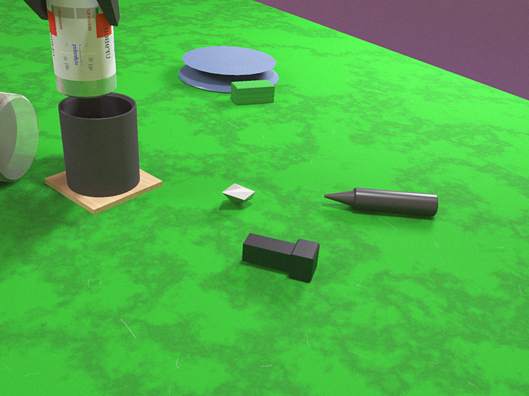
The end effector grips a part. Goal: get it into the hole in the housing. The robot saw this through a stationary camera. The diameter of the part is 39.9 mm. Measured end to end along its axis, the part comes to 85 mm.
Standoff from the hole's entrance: 10 mm
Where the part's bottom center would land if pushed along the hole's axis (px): (88, 103)
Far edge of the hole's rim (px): (96, 93)
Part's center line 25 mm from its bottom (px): (84, 53)
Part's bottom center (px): (87, 89)
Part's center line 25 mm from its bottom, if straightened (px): (84, 53)
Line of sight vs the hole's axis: 69°
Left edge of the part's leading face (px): (59, 90)
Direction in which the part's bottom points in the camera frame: [-0.07, 0.86, 0.50]
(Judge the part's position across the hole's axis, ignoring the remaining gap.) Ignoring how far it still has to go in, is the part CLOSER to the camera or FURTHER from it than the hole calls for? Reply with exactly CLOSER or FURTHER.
FURTHER
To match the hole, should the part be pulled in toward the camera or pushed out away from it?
Pulled in
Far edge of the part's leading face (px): (86, 80)
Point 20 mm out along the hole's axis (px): (95, 77)
